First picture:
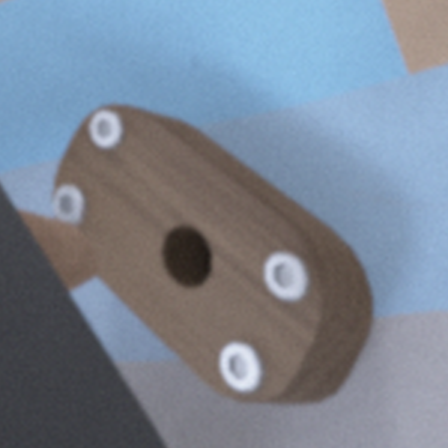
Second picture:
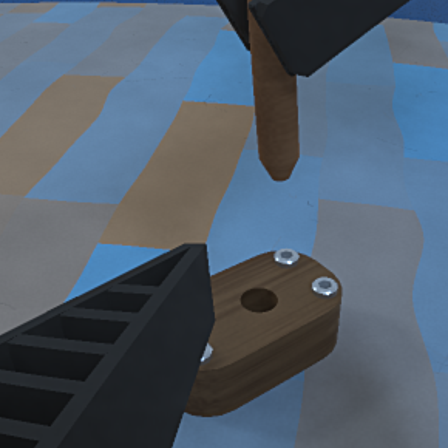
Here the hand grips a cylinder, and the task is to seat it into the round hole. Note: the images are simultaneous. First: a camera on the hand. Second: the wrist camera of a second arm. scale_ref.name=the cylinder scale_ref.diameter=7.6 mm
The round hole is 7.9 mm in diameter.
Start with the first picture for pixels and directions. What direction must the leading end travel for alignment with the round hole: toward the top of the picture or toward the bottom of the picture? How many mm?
2.4 mm up
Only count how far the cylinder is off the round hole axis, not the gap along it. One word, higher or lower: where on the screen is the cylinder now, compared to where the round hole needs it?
lower
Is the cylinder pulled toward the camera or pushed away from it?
pulled
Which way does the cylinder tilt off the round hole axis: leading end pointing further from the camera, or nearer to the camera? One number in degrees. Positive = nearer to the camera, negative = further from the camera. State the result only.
+4
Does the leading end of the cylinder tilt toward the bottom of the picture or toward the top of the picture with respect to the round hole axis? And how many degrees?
4° down
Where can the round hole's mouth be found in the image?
(186, 256)
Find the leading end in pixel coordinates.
(88, 262)
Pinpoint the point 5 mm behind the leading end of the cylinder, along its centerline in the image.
(60, 255)
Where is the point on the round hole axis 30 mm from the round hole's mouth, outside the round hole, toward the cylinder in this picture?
(51, 234)
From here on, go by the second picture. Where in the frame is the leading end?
(280, 176)
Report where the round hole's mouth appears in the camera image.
(259, 299)
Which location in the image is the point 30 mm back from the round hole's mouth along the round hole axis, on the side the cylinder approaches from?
(260, 174)
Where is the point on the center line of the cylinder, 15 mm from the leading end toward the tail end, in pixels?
(276, 104)
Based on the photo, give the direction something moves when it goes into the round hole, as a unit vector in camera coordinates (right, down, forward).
[-0.08, 0.85, 0.53]
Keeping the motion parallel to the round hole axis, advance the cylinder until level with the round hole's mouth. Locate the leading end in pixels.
(276, 291)
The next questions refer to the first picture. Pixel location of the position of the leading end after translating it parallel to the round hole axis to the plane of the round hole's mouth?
(214, 280)
